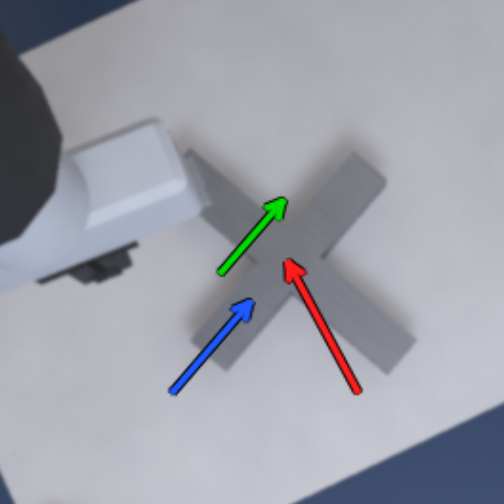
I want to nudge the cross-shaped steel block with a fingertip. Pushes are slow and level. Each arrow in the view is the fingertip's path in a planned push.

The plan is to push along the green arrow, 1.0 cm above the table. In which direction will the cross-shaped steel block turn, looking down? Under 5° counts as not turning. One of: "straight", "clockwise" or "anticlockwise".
clockwise
